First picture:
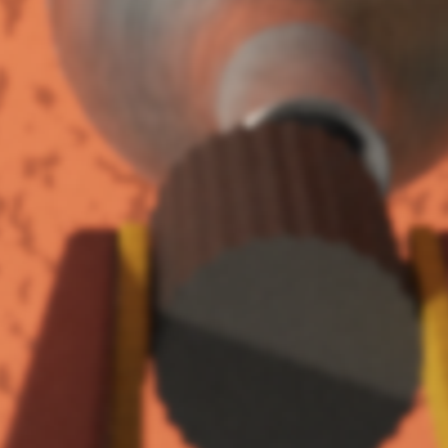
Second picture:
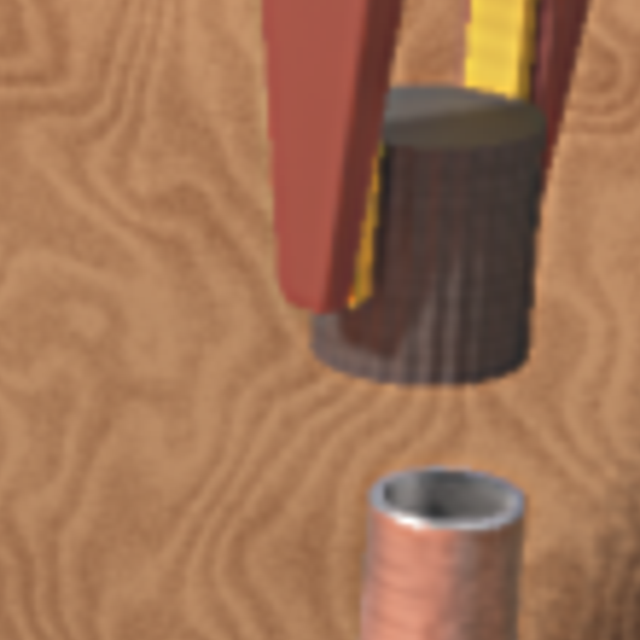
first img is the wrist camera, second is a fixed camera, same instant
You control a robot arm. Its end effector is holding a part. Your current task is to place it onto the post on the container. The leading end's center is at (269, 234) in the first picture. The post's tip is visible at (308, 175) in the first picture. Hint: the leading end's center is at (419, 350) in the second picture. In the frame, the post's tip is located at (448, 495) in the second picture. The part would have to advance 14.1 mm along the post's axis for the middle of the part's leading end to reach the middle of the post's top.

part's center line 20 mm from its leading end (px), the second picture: (434, 124)
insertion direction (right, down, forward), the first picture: [0.03, -0.29, 0.96]
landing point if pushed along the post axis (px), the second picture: (408, 503)
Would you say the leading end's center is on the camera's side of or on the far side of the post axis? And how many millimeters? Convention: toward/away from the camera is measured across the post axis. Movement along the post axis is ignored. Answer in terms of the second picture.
camera's side, 2 mm
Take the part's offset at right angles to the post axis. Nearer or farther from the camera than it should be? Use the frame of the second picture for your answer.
nearer
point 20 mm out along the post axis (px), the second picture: (464, 278)
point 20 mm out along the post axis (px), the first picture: (323, 287)
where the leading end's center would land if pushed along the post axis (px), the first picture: (262, 158)
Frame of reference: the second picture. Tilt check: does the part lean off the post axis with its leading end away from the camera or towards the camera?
towards
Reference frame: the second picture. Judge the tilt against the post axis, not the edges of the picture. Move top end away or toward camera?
toward
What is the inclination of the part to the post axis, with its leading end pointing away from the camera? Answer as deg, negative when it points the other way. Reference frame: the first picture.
+1
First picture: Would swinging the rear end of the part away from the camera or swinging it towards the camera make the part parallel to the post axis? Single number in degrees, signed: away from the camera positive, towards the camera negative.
+1
